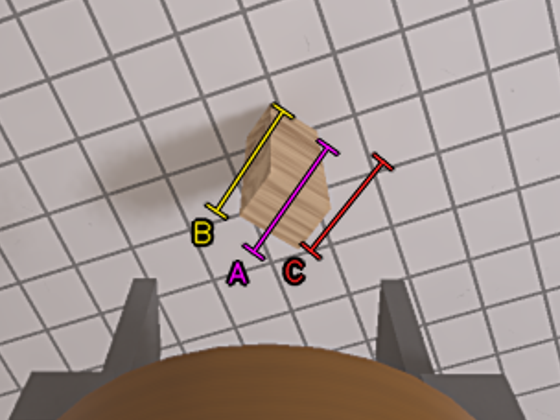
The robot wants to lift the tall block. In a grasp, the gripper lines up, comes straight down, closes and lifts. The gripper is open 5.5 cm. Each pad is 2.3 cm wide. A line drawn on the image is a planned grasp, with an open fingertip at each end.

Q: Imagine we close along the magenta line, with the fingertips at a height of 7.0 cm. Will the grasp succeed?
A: Yes.
